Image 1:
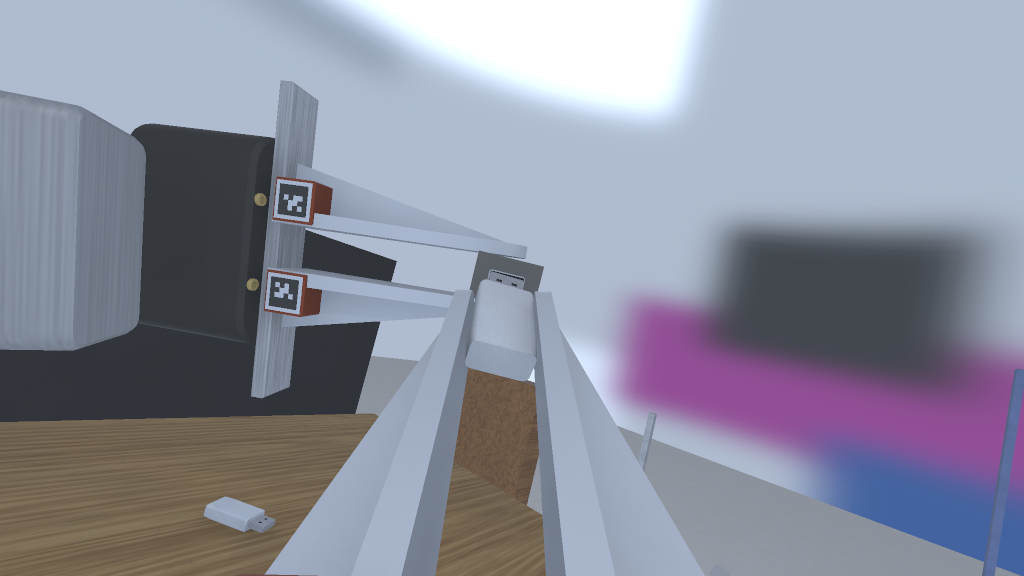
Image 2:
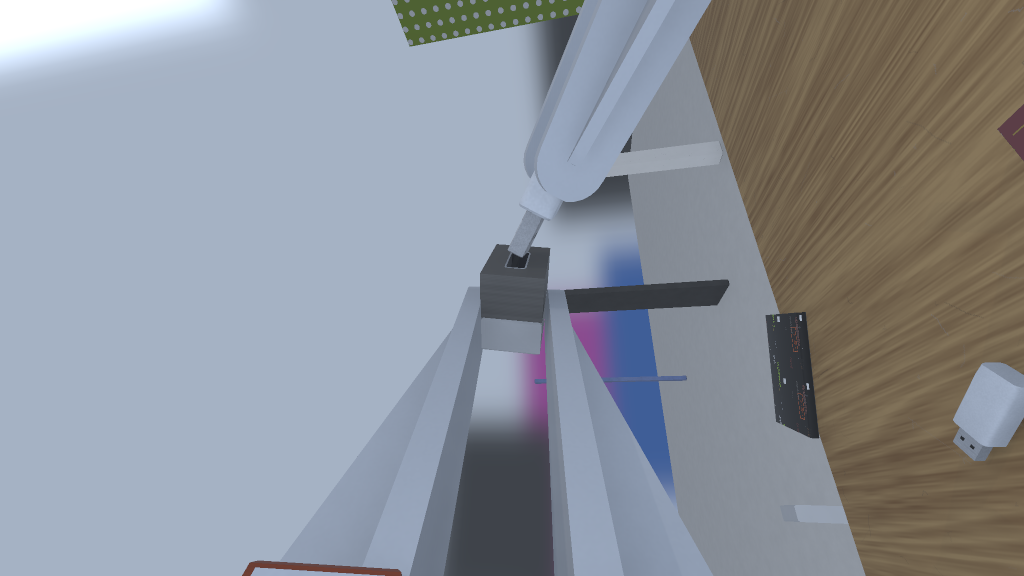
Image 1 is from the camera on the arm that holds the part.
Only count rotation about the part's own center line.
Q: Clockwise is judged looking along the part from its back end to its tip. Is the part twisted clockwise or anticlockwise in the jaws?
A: clockwise
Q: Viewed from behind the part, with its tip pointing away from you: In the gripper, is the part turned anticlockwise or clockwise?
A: clockwise
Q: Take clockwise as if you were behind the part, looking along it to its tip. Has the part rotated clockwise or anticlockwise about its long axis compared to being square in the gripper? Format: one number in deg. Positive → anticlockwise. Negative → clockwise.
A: -16
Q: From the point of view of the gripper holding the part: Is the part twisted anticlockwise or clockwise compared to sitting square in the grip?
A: clockwise
